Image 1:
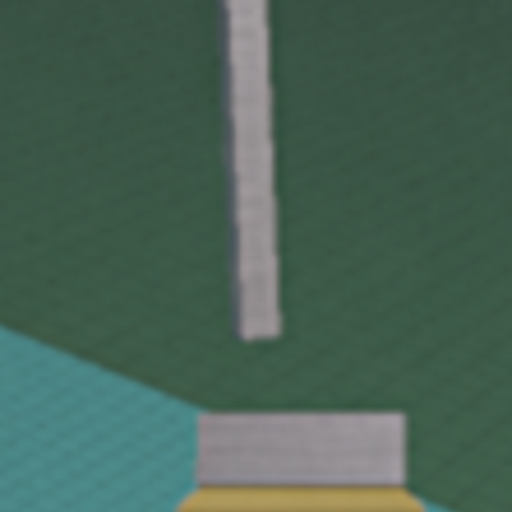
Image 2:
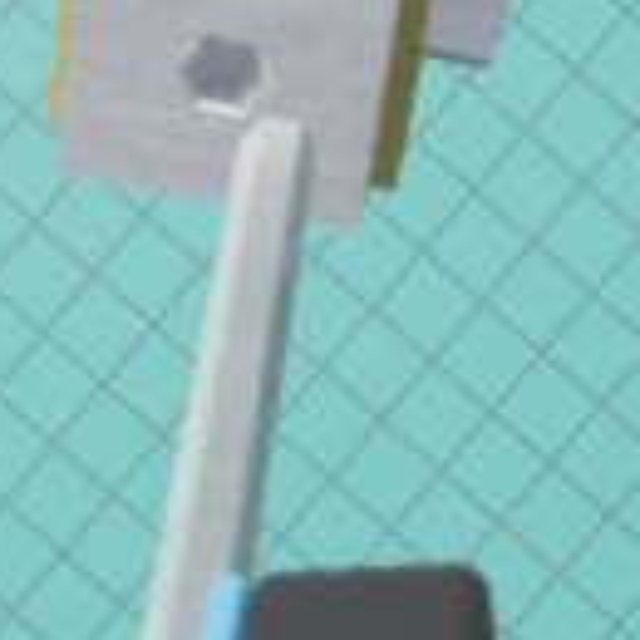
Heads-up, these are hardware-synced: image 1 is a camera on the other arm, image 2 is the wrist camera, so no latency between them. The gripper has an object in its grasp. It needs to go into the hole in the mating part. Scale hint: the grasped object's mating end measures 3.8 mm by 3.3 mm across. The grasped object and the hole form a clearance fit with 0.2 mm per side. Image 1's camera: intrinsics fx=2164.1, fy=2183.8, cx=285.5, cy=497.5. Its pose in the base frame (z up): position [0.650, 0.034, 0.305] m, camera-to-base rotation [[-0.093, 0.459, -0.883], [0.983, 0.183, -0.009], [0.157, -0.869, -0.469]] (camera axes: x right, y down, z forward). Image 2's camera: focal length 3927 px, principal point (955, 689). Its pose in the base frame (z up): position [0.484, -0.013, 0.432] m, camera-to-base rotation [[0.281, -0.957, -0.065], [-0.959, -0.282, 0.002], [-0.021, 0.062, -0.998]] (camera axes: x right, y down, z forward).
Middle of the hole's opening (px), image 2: (224, 75)
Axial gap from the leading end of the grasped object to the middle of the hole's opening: 6.9 mm
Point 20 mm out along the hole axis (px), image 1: (299, 178)
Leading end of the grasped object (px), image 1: (255, 338)

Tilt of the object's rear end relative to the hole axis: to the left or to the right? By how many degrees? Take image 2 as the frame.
Right, 1°

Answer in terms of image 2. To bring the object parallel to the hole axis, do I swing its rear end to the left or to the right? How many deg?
Left, 1°
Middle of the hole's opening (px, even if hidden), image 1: (299, 422)

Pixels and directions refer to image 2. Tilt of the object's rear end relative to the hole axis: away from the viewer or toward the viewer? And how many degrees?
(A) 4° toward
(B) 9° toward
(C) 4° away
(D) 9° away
B

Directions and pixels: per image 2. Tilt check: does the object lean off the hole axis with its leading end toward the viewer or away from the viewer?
Away
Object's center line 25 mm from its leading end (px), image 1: (242, 25)
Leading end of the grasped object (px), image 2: (278, 148)
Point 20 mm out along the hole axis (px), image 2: (167, 270)

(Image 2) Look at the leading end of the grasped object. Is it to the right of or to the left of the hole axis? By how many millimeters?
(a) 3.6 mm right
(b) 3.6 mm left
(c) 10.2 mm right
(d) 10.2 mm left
a
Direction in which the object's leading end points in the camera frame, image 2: [-0.09, -0.47, 0.88]
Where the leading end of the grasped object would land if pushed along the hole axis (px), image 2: (295, 84)
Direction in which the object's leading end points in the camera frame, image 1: [0.04, 0.99, 0.09]
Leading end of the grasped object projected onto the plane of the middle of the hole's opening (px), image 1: (255, 422)
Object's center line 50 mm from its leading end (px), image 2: (200, 594)

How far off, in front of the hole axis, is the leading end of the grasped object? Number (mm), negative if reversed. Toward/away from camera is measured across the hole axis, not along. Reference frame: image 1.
0.3

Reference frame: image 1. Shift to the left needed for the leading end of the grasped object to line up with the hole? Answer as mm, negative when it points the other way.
-3.6

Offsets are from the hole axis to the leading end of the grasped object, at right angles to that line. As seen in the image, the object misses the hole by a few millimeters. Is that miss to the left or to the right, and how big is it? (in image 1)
To the left, 3.6 mm
